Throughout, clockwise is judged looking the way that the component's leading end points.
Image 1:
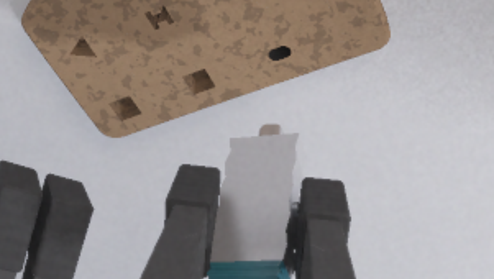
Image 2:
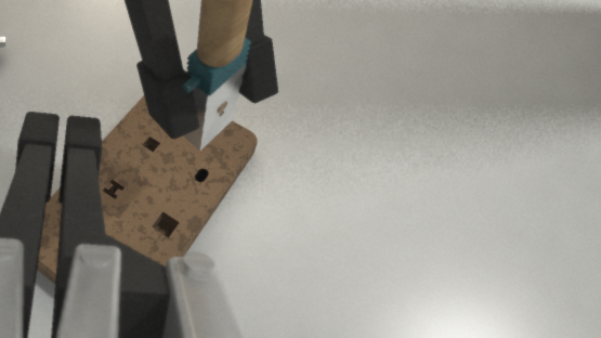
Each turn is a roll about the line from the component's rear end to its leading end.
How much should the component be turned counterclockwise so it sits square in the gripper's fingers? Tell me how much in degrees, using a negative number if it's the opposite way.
-18
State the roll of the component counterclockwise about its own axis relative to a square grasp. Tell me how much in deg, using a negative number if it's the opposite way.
18
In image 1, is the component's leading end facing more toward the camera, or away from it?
away
